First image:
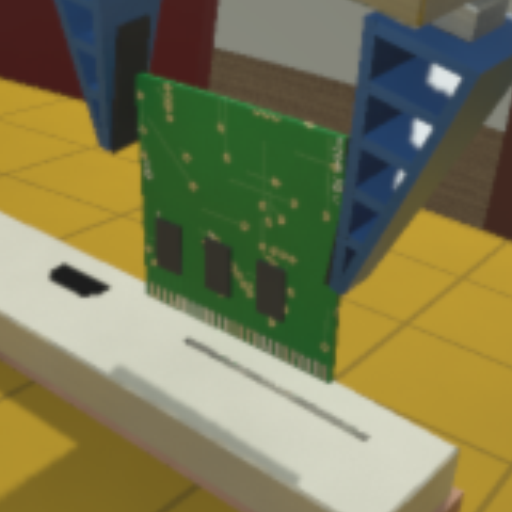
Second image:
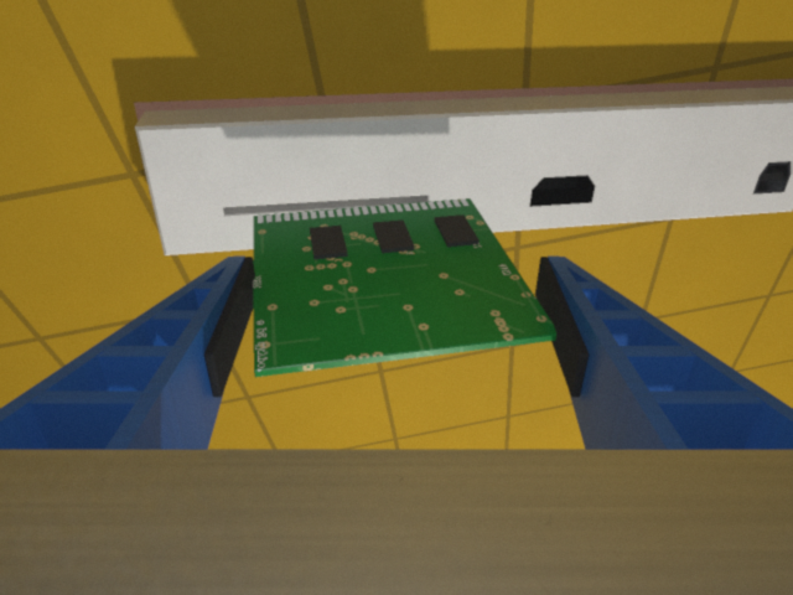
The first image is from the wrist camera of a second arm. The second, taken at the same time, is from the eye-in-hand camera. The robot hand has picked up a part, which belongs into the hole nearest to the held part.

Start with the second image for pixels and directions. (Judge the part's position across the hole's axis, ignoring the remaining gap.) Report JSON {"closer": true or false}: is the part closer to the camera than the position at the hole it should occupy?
{"closer": true}
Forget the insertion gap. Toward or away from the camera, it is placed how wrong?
Too much toward the camera
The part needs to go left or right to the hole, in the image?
Left
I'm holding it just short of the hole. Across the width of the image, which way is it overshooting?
To the right.
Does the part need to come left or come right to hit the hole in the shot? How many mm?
Left, 8.5 mm
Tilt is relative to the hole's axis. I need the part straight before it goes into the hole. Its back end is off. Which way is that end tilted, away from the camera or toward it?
Away from the camera.
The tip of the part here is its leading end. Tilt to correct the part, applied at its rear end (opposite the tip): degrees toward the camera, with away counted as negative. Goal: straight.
3°
